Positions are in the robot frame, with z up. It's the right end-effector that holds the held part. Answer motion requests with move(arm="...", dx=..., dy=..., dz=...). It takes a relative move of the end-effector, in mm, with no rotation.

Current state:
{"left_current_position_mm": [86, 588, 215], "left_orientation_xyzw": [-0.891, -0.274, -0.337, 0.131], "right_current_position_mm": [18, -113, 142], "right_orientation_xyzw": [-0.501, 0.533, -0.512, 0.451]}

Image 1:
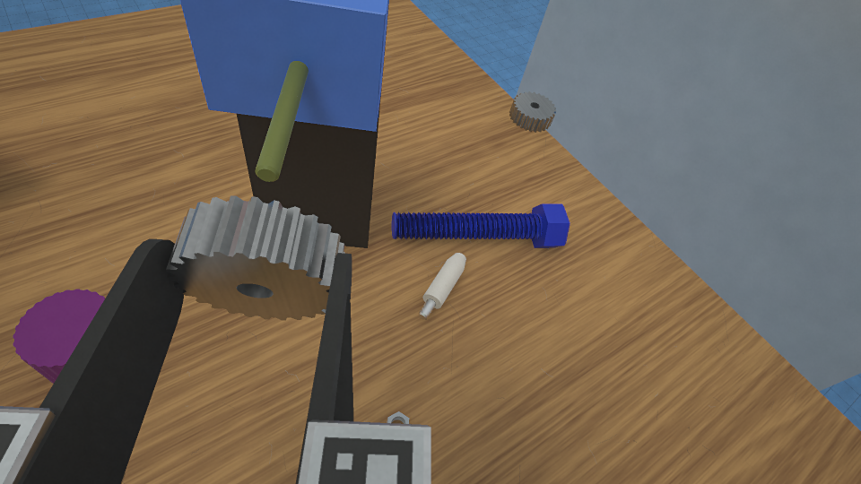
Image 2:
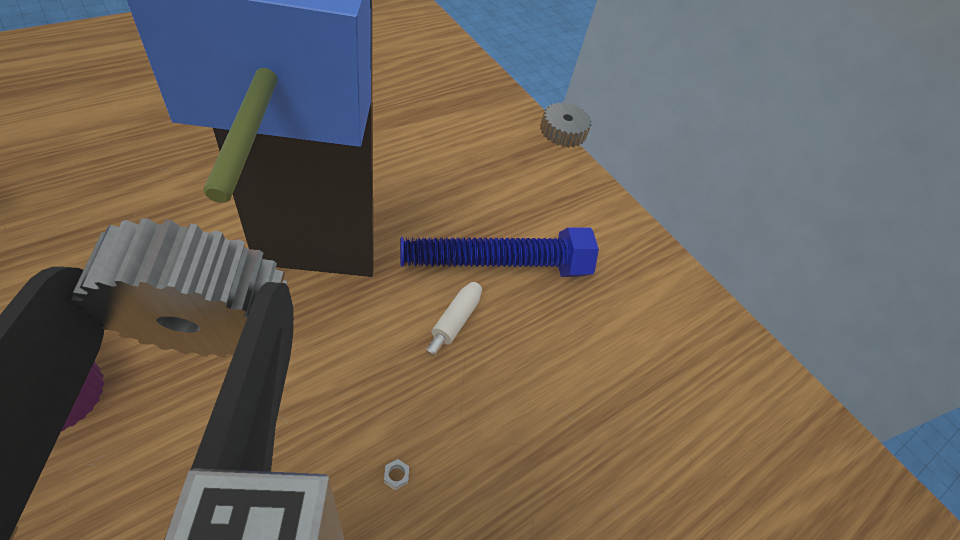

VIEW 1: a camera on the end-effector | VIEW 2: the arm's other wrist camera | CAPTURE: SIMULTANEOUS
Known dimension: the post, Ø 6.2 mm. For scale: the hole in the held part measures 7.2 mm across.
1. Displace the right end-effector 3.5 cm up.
move(arm="right", dx=0, dy=0, dz=35)
